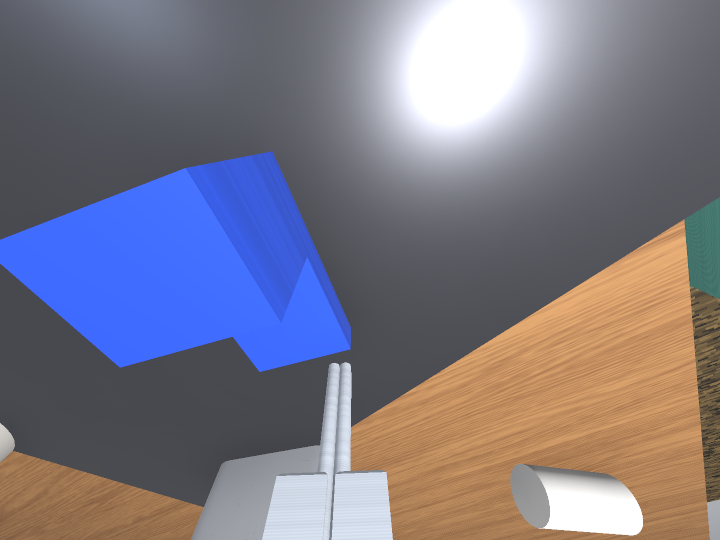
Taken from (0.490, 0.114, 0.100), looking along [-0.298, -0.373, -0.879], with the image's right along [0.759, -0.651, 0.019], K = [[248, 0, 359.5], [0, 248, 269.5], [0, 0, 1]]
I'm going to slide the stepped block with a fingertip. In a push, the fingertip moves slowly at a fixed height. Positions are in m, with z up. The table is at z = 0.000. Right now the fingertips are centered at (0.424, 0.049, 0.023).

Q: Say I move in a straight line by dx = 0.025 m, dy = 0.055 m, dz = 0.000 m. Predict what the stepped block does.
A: It slides, and turns counterclockwise by about 15° (seen from above).

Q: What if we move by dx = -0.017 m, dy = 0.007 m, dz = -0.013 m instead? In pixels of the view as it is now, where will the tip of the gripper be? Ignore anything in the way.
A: (307, 356)

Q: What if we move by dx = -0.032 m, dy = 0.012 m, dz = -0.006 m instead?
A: (276, 377)

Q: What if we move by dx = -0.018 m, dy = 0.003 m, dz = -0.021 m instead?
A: (313, 349)
